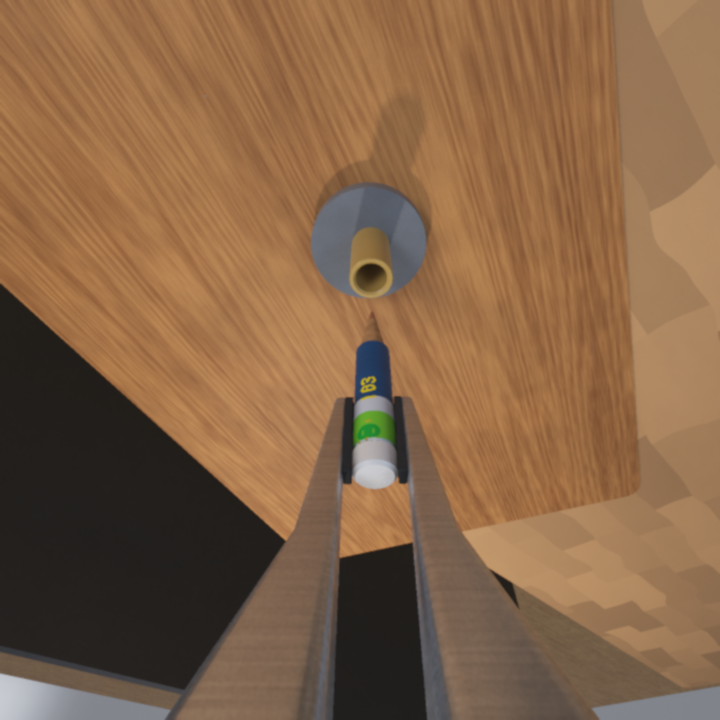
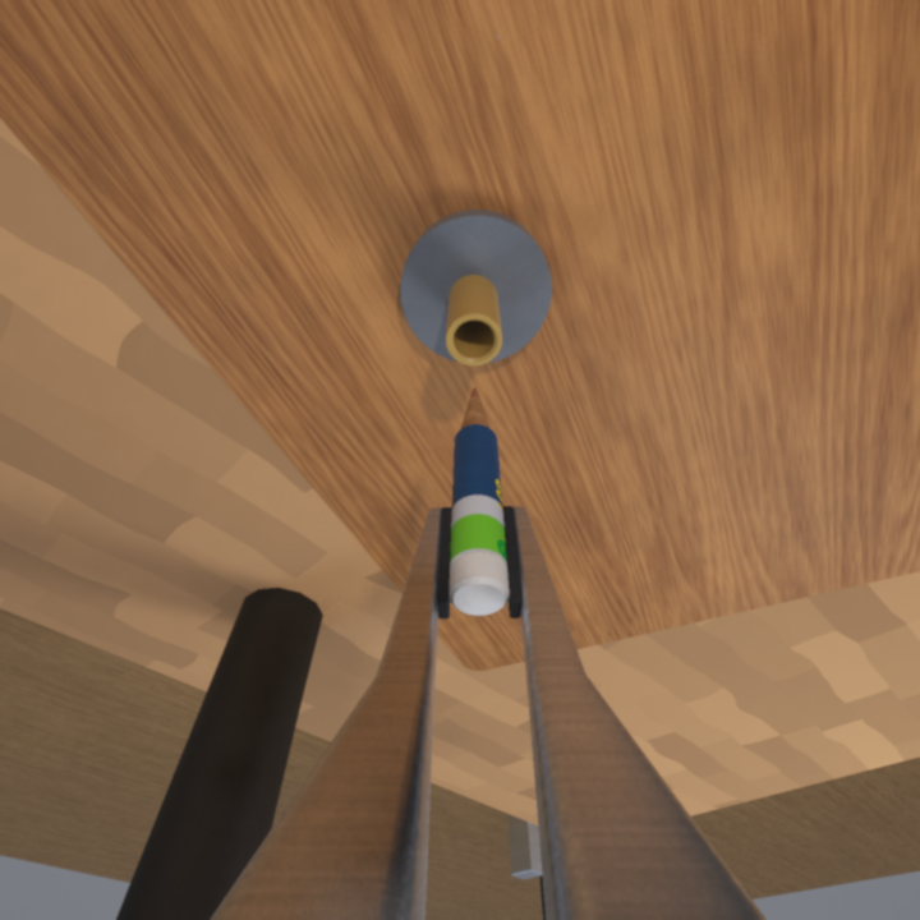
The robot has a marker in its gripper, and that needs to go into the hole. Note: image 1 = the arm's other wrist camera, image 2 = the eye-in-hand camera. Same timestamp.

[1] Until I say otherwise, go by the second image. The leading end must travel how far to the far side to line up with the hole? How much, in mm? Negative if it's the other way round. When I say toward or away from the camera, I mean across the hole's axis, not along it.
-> -1.3
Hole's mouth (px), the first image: [371, 279]
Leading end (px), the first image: [371, 312]
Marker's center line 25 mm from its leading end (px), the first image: [372, 345]
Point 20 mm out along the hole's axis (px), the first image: [371, 298]
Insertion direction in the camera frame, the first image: [0.01, -0.62, 0.79]
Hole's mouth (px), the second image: [473, 341]
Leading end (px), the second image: [474, 389]
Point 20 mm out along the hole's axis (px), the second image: [474, 365]
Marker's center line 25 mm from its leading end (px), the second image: [475, 430]
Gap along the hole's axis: 35.2 mm
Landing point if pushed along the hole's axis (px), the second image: [473, 344]
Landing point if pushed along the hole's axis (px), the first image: [371, 276]
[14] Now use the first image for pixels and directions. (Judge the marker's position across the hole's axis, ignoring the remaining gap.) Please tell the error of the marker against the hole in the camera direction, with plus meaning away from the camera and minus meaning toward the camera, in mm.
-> -1.3 mm
